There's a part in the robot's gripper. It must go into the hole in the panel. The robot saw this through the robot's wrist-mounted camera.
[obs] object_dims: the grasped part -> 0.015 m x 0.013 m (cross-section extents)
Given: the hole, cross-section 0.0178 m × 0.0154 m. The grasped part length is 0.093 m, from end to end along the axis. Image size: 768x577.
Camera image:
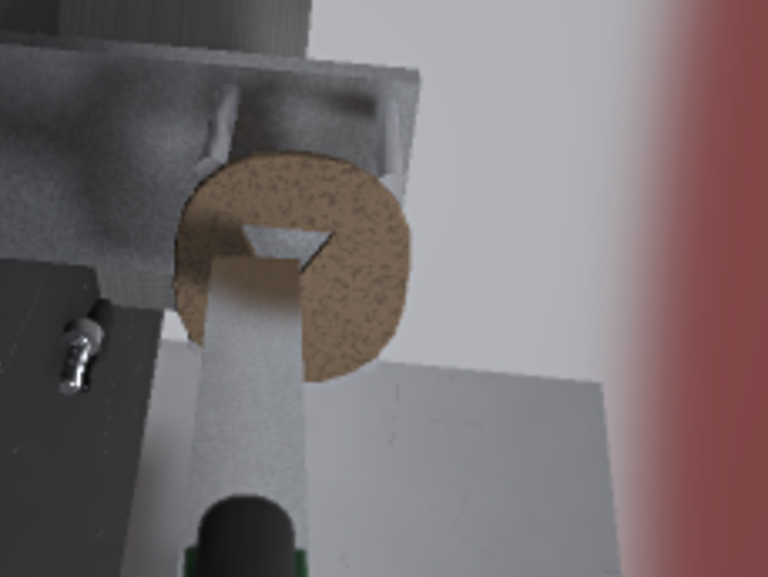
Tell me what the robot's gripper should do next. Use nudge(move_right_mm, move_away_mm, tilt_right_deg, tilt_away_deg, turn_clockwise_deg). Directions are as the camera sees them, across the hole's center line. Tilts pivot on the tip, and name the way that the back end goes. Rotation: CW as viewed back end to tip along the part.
nudge(4.4, -0.9, -3, 3, 3)

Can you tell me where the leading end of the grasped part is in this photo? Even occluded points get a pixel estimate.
(255, 277)

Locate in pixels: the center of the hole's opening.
(283, 253)

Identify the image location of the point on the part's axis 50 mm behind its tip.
(248, 455)

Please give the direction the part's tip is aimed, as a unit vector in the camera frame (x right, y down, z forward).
[0.01, -0.40, 0.92]

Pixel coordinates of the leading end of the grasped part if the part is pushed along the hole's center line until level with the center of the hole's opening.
(258, 254)

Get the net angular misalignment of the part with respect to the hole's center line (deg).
4°
